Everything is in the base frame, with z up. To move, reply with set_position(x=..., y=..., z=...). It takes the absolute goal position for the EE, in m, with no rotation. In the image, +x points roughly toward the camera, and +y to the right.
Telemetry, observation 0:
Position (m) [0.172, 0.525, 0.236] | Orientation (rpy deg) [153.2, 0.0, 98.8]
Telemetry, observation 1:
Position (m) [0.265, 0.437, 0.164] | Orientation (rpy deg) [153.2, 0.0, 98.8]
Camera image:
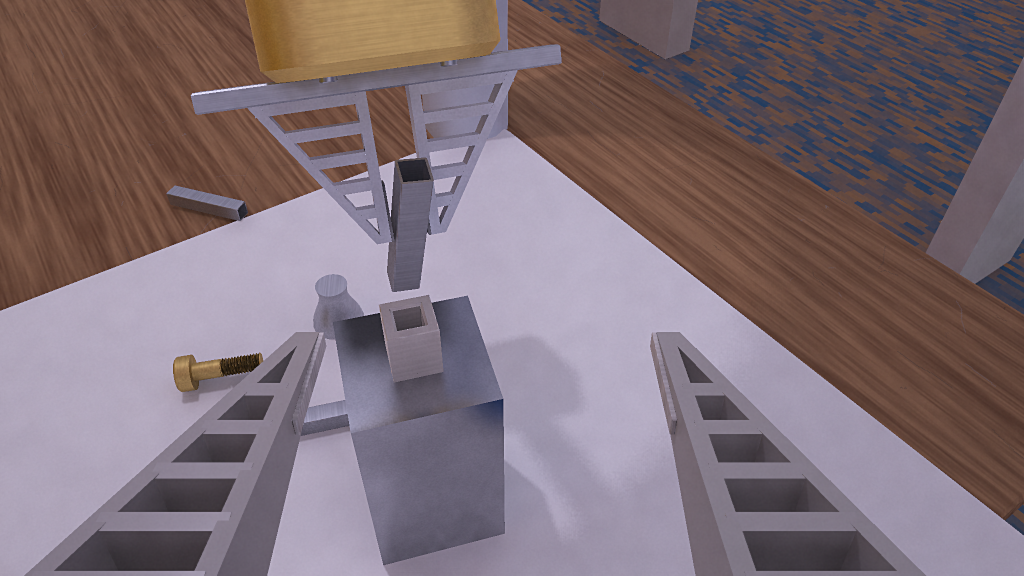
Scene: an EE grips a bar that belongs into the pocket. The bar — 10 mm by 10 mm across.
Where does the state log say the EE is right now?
[0.265, 0.437, 0.164]
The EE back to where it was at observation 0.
set_position(x=0.172, y=0.525, z=0.236)
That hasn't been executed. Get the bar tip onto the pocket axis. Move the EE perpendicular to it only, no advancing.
set_position(x=0.269, y=0.437, z=0.164)
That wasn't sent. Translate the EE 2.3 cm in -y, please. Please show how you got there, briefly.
Now at [0.265, 0.437, 0.164]
Move by [0.000, -0.023, 0.000]
x: 0.265 + 0.000 = 0.265
y: 0.437 - 0.023 = 0.414
z: 0.164 + 0.000 = 0.164
Answer: set_position(x=0.265, y=0.414, z=0.164)
